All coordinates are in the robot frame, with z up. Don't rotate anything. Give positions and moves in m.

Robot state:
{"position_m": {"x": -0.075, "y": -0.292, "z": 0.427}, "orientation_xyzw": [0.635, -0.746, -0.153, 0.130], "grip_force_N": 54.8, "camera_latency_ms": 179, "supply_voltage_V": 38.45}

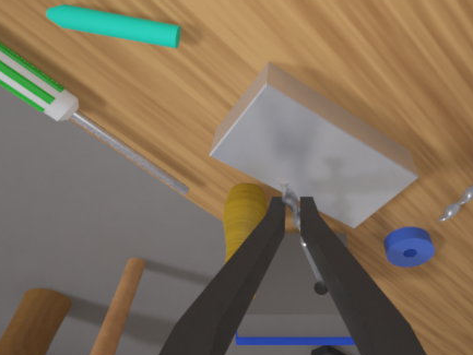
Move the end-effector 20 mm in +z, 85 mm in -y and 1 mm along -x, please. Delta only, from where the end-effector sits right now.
{"x": -0.001, "y": -0.085, "z": 0.020}
